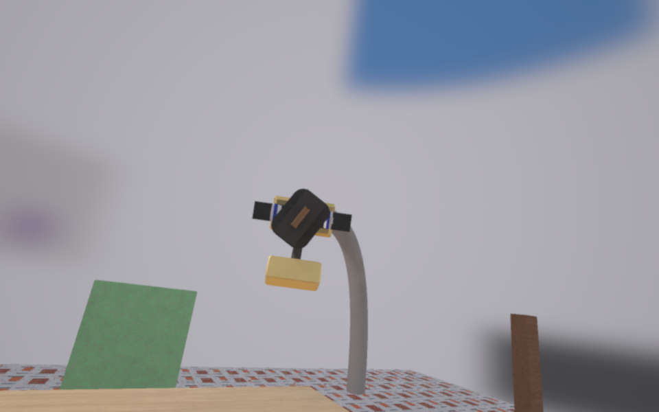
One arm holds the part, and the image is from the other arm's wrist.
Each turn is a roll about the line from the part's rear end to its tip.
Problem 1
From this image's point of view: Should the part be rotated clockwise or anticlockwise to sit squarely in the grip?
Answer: anticlockwise
